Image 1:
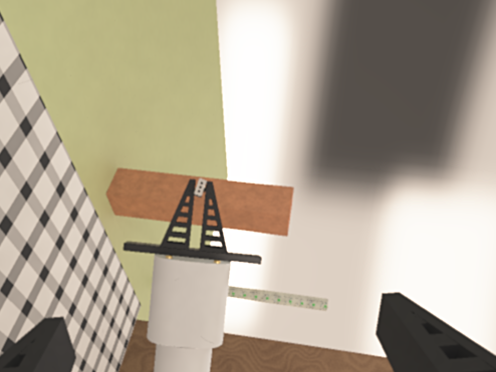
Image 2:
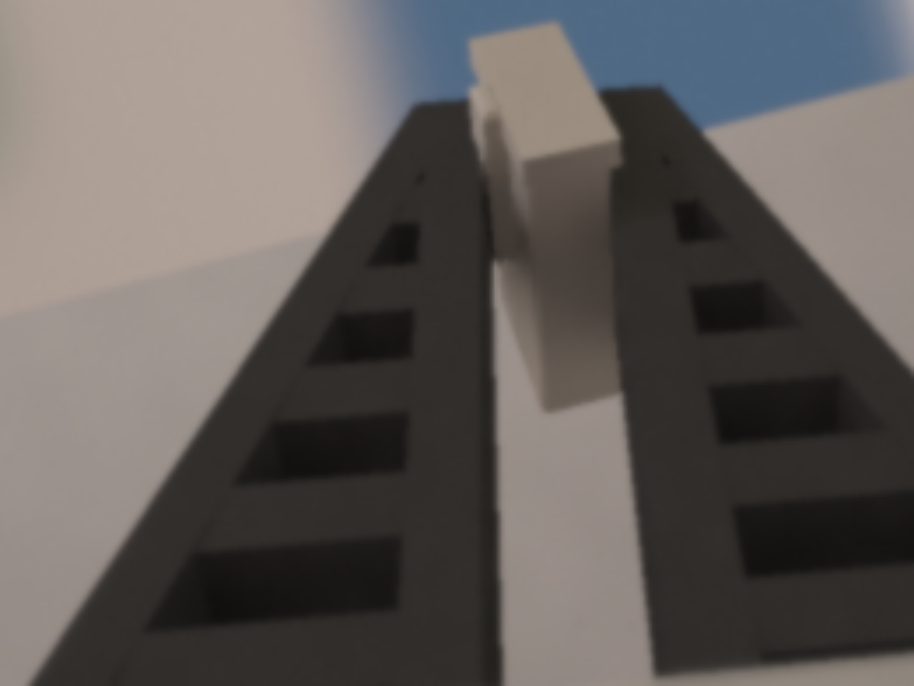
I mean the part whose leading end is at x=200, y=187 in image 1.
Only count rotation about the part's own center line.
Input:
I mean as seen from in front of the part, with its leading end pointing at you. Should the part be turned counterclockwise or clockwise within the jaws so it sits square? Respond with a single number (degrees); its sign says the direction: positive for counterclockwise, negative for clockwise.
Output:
13
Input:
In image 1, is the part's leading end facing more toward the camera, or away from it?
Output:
toward
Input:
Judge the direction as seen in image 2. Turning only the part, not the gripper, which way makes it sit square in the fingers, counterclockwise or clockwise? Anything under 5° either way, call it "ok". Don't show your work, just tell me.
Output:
clockwise
